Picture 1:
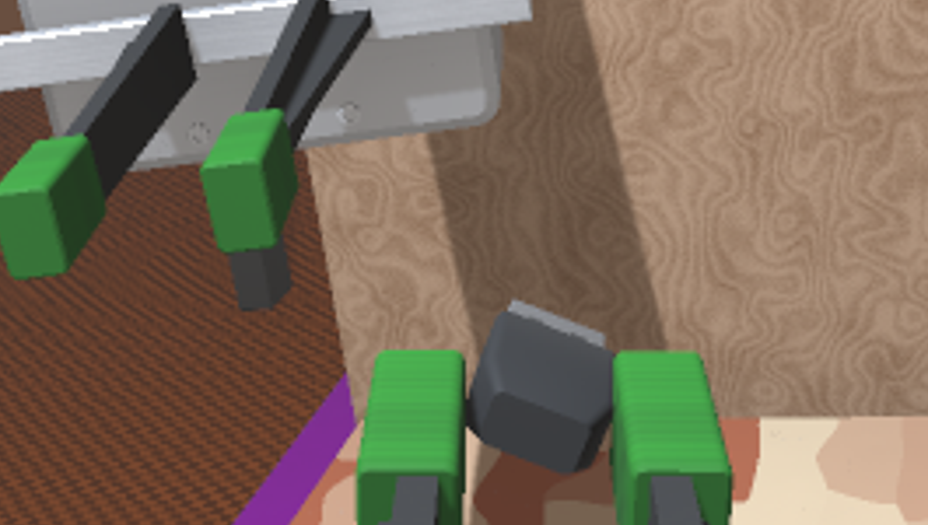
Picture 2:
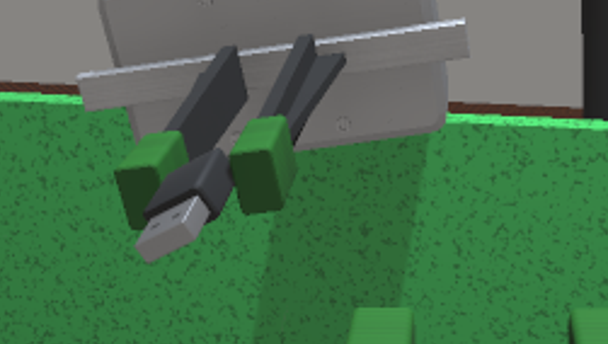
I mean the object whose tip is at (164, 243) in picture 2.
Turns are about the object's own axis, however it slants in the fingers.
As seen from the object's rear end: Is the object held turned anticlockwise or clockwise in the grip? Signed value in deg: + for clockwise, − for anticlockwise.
20.8
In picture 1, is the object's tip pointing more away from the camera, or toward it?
away
